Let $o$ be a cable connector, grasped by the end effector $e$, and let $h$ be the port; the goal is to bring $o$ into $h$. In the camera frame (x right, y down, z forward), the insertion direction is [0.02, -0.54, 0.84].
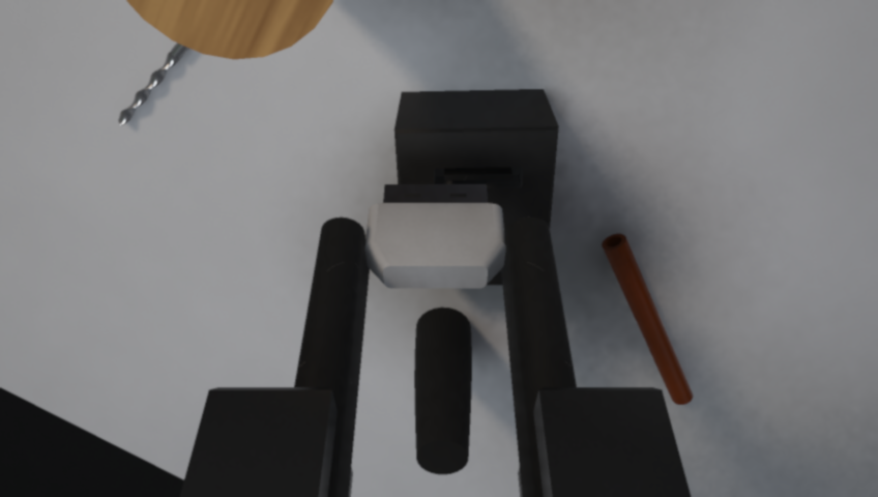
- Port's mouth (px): [478, 178]
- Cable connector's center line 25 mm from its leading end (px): [435, 270]
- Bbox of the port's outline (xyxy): [434, 166, 523, 189]
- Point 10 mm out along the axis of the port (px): [479, 194]
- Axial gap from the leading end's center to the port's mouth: 26.4 mm
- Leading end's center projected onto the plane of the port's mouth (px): [436, 149]
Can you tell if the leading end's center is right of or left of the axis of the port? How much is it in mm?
Left, 11.6 mm
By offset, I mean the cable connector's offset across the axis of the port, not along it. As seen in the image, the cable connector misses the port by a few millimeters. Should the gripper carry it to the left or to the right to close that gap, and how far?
To the right, 11.6 mm
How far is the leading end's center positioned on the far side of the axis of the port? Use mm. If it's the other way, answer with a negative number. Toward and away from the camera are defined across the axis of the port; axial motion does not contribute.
-9.6
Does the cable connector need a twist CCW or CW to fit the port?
It needs a 2° twist CCW.
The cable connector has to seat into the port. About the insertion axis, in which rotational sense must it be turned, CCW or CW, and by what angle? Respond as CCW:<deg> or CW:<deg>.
CCW:2
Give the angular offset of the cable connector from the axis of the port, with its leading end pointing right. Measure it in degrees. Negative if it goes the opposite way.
0
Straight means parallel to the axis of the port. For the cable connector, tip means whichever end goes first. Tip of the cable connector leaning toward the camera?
Yes
